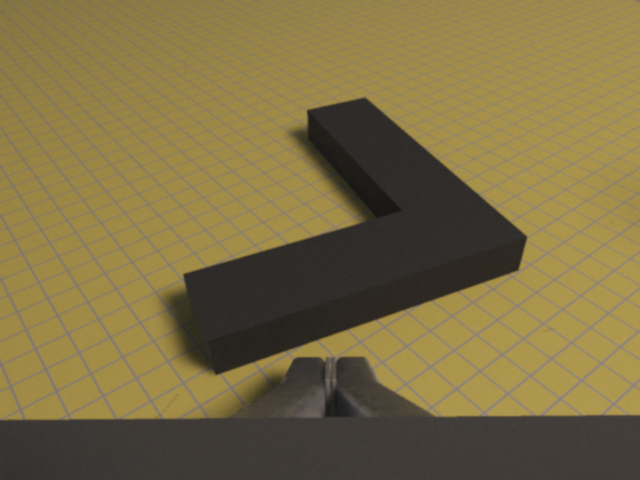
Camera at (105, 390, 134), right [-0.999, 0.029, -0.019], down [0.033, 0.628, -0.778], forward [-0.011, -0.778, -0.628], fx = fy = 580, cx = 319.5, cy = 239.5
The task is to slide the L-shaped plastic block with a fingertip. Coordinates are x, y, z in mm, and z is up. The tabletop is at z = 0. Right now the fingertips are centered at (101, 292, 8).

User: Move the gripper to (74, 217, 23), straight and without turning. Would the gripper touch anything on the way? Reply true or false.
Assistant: true

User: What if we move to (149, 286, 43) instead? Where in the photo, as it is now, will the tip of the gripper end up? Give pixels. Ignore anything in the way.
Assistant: (126, 267)

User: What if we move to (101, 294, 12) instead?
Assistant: (330, 374)
